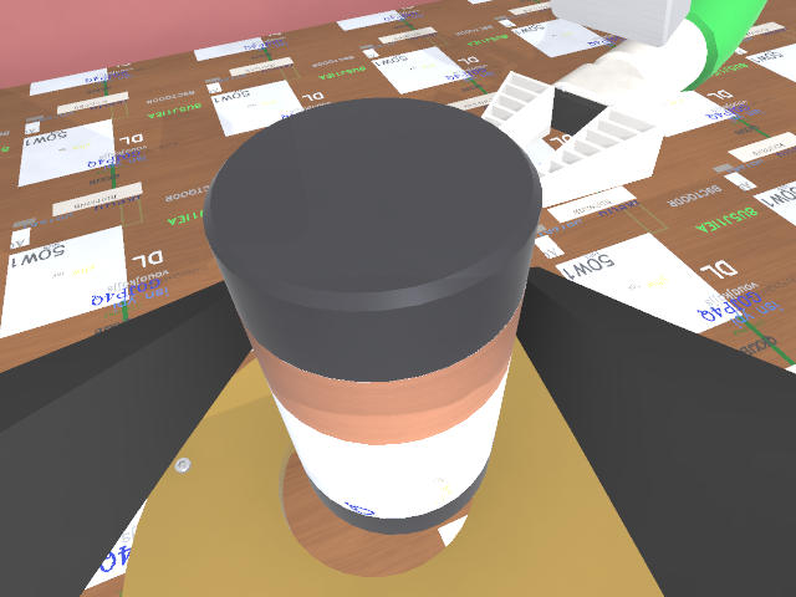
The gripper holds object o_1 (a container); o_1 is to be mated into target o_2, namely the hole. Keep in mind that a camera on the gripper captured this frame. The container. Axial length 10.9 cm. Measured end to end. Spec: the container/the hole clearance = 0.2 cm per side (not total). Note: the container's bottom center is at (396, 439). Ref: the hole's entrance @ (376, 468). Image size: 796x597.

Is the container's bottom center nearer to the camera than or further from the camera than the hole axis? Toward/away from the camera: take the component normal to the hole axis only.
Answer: Further

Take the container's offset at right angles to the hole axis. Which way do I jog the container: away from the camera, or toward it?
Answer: toward

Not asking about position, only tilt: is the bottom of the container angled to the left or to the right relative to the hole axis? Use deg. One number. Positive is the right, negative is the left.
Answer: 0.2

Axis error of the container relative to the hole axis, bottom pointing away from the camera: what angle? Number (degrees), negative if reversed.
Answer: -0.1

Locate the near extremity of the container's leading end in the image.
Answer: (409, 528)

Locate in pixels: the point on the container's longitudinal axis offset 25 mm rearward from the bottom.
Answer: (392, 402)

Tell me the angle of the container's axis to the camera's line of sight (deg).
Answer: 26.5

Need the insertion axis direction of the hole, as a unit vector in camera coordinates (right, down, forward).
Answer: [0.04, 0.66, 0.75]

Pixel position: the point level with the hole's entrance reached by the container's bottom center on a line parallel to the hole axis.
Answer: (397, 448)
